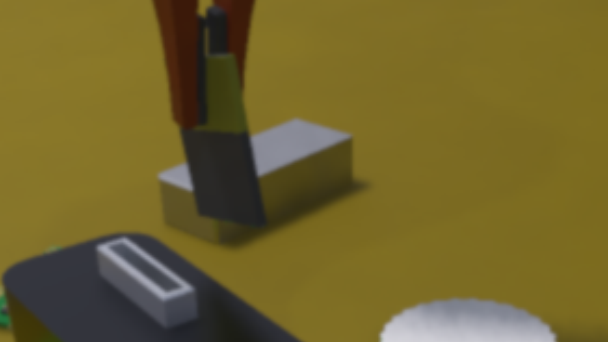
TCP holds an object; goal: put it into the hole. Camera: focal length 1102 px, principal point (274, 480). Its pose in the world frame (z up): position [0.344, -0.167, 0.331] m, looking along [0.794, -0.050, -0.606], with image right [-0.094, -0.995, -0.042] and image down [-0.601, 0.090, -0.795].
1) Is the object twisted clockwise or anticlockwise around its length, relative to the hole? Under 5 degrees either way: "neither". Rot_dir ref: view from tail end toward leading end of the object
neither

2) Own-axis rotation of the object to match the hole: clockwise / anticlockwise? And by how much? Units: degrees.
1 degree clockwise

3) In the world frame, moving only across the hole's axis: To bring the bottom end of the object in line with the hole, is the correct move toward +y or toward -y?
+y

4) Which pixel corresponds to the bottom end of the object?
(231, 220)

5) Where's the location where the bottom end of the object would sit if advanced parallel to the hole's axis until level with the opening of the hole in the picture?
(233, 239)

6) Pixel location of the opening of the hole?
(143, 266)

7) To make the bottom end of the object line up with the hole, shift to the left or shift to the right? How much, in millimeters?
18.5 mm left

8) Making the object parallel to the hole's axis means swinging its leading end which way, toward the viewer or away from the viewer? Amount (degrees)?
11 degrees away

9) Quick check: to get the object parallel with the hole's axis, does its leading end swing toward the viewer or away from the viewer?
away

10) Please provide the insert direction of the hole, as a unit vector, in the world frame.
[0.00, 0.00, -1.00]

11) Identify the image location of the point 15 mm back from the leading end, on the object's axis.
(216, 146)

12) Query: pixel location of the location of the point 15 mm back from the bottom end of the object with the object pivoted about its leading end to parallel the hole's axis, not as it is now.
(226, 148)

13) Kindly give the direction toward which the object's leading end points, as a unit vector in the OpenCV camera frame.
[0.19, 0.87, 0.45]

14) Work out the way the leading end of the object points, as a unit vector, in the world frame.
[-0.18, -0.13, -0.97]

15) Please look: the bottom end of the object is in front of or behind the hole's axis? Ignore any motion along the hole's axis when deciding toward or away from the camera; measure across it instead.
behind

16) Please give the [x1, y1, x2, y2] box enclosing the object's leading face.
[198, 213, 267, 228]

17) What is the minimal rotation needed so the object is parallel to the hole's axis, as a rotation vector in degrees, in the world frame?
[7, -11, 0]
